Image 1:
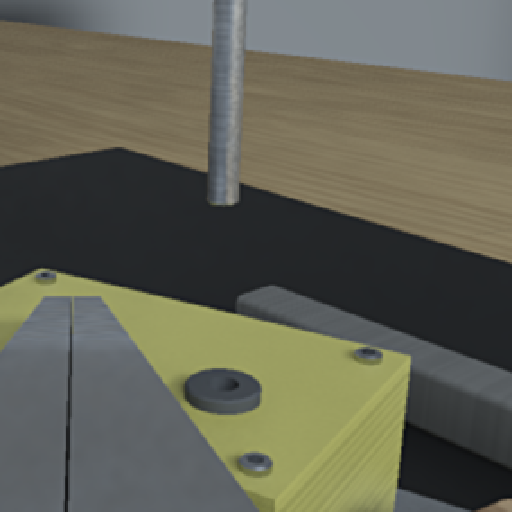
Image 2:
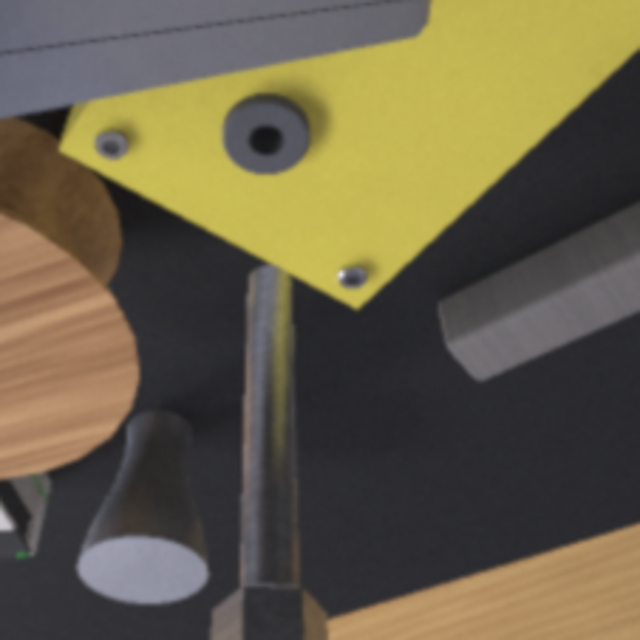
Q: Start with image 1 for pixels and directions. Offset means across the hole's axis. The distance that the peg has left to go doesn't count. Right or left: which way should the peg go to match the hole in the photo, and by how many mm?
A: Right, 1.1 mm

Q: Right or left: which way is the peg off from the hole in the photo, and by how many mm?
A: Left, 1.1 mm
